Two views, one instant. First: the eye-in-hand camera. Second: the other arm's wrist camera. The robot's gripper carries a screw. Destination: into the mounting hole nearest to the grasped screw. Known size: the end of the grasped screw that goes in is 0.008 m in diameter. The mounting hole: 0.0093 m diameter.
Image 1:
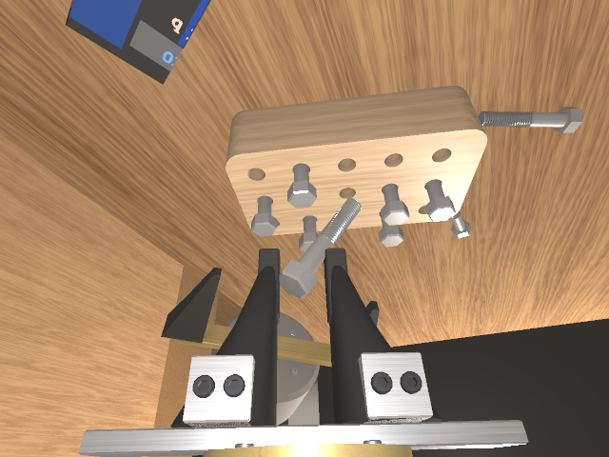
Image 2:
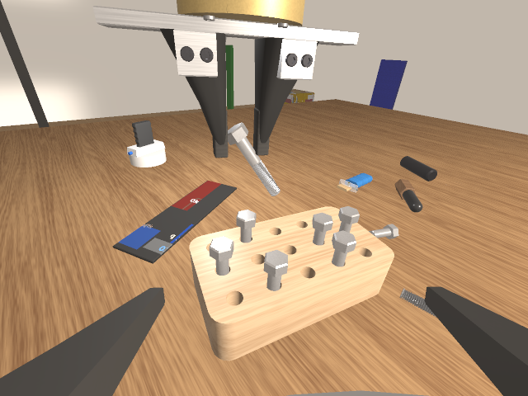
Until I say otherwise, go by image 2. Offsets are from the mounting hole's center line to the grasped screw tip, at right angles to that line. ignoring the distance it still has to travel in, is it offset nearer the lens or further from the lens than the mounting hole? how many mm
further from the lens, 4.5 mm
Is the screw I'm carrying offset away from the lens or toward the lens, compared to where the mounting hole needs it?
It's offset away from the lens.
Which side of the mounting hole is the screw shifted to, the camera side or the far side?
The far side, 4.5 mm.
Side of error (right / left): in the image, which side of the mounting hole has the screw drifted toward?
Left
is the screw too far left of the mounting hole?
yes
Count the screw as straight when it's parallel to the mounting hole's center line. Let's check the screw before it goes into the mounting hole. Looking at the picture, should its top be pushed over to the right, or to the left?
Right
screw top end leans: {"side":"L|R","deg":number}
{"side":"L","deg":33}
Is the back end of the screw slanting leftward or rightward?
It slants leftward.
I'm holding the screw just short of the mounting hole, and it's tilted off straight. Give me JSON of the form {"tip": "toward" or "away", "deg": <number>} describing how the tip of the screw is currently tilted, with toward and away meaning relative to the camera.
{"tip": "away", "deg": 6}
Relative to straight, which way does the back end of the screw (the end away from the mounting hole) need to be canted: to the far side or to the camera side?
Far side
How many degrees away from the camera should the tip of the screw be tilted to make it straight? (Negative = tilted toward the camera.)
-6°
